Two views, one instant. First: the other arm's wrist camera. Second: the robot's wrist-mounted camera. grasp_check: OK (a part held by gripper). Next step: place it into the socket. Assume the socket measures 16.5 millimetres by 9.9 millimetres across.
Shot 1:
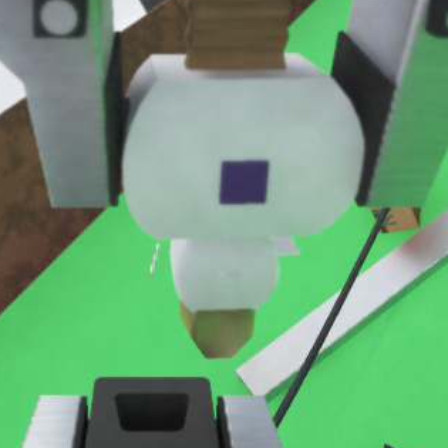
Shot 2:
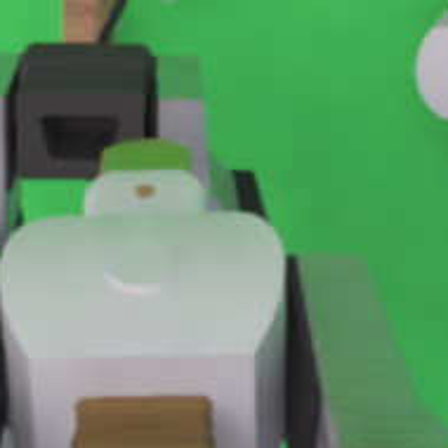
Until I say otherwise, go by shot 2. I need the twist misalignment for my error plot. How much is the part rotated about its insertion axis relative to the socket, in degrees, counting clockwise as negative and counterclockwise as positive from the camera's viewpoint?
3°
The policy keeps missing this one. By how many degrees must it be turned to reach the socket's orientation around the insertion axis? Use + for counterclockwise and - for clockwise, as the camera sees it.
-3°
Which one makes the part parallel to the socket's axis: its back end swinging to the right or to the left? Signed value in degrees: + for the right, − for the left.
0
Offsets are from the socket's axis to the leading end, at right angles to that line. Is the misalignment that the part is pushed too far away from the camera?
No
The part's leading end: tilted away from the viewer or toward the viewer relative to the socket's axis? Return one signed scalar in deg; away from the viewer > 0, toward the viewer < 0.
-1
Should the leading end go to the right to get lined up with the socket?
no
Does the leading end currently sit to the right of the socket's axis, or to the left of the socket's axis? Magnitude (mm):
right, 13.6 mm
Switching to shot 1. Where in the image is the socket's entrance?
(152, 411)
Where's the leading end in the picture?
(217, 350)
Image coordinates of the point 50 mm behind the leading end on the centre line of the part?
(230, 131)
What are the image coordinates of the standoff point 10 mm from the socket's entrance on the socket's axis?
(152, 374)
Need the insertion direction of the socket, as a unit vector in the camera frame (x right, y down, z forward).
[0.00, 0.94, 0.34]
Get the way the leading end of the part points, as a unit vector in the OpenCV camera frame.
[0.00, 0.93, 0.37]
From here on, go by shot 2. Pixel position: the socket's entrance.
(79, 137)
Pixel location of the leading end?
(147, 150)
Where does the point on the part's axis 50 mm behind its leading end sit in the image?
(144, 344)
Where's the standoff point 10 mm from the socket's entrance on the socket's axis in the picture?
(75, 162)
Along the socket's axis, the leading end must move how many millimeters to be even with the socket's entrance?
12.4 mm
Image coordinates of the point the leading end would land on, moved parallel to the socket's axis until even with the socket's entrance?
(147, 119)
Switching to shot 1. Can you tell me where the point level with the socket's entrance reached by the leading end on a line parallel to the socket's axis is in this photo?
(215, 395)
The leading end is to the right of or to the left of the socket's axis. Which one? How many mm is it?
right, 13.6 mm
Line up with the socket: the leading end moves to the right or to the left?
left
